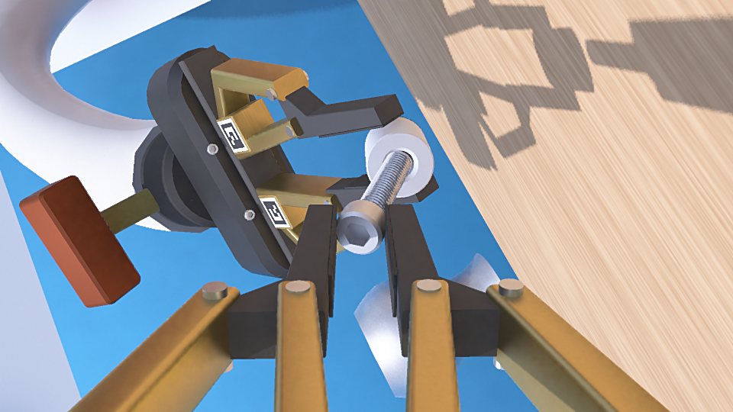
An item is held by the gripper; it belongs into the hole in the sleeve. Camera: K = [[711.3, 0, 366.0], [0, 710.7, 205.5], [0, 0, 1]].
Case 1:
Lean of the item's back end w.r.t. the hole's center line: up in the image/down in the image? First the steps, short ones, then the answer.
Tip at (399, 162)
30 mm back along its center line: (369, 213)
If it were straight, that would be at (406, 191)
The difference has a component of 24.8 px down in the image
At about 3.75 px/mm, that's 24.8 / 3.75 = 6.6 mm
Its back end leans asin(6.6 / 30) = 13° that way, so its tip points up in the image
So: Down

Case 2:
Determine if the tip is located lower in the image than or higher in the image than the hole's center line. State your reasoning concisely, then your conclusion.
Tip at (399, 162), hole at (400, 165)
Gap along the axis ≈ 6.8 mm
Pushed straight in, it lands at (398, 156)
Its miss has a component of 8.5 px up in the image
Scale that way ≈ 3.23 px/mm
Offset = 8.5 / 3.23 = 2.6 mm
So: Higher

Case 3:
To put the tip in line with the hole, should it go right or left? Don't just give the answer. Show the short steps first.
Tip at (399, 162), hole at (400, 165)
Gap along the axis ≈ 6.8 mm
Pushed straight in, it lands at (398, 156)
Its miss has a component of 2.4 px left
Scale that way ≈ 3.32 px/mm
Offset = 2.4 / 3.32 = 0.7 mm
So: Right

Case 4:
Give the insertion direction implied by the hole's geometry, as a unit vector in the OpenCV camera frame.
[-0.02, -0.30, 0.95]

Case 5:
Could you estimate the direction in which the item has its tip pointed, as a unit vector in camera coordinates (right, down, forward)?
[0.30, -0.49, 0.82]
